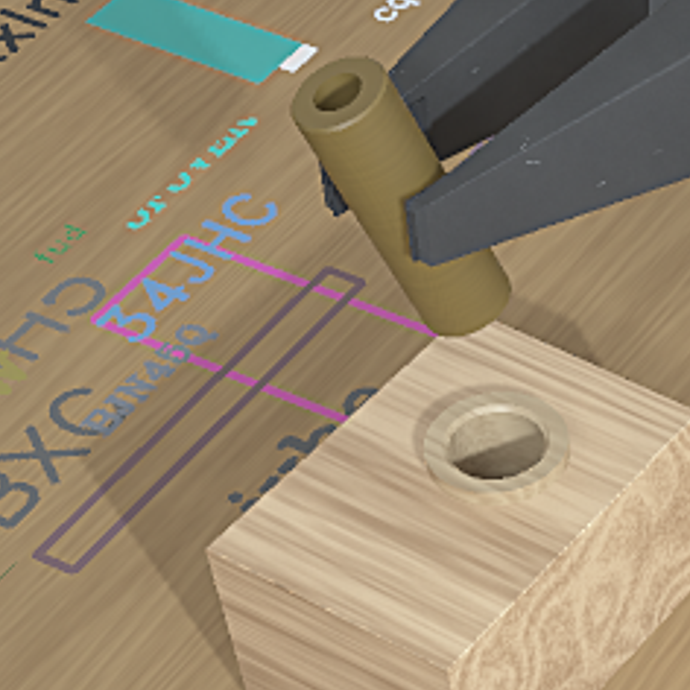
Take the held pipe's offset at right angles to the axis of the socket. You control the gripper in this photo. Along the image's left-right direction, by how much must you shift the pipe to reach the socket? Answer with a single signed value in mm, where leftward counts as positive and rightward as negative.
-1.6 mm

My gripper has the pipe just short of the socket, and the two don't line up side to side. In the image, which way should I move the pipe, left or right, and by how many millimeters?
Right, 1.6 mm

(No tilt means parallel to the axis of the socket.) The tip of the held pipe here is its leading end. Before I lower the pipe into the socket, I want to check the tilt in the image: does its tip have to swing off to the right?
No

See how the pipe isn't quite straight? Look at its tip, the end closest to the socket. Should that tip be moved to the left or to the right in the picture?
Left

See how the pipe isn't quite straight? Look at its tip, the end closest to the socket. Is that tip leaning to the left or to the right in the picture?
Right

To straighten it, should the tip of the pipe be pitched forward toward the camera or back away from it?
The tip should be pitched forward toward the camera.

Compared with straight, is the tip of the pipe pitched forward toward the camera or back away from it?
The tip is pitched back away from the camera.
